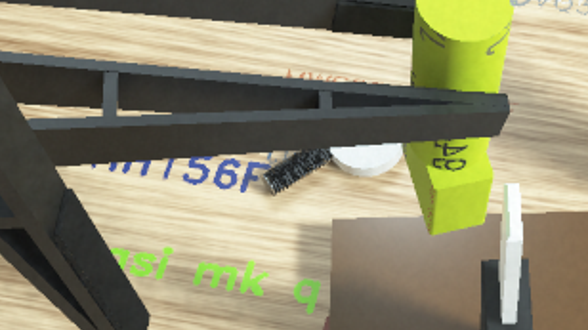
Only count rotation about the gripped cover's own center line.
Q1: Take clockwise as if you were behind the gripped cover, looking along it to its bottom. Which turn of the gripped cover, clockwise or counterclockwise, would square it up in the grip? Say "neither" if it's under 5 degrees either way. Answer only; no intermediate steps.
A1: Clockwise
